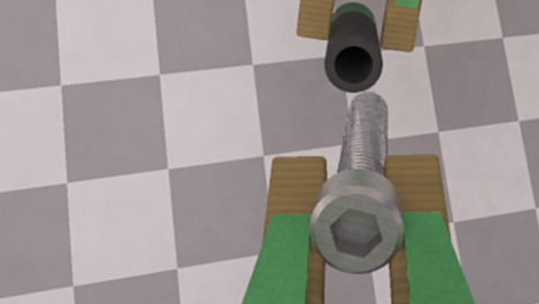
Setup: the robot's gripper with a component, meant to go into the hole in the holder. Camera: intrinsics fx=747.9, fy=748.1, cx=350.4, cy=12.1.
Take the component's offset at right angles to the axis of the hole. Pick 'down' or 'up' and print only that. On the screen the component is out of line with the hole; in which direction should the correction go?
up
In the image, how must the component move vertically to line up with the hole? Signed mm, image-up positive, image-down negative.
+3.7 mm
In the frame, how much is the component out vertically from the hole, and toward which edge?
3.7 mm, toward the bottom edge
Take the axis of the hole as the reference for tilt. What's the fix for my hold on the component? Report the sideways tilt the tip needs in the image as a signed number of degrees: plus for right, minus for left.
-3°
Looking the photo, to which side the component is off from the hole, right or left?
Right
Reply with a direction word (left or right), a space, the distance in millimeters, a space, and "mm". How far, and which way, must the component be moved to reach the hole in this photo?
left 3.0 mm
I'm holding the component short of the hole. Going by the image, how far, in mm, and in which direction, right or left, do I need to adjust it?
3.0 mm, left
